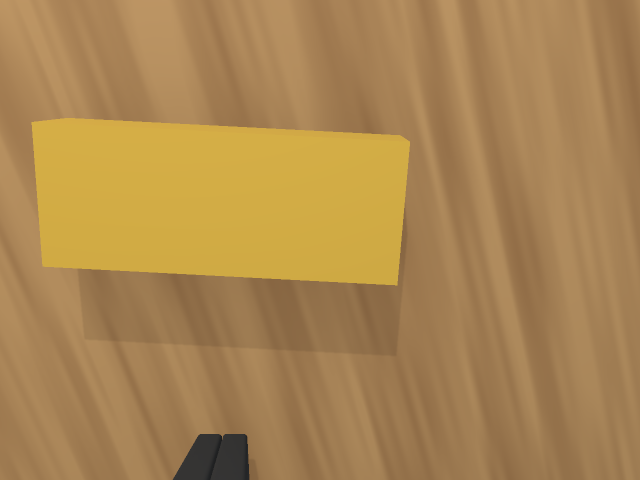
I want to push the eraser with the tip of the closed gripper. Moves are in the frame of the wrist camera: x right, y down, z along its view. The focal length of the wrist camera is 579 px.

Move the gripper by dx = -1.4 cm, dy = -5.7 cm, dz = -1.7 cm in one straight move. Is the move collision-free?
No.

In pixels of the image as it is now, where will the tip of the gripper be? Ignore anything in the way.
(123, 158)

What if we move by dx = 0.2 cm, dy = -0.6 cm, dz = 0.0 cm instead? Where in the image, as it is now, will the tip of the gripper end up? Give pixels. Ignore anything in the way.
(235, 439)
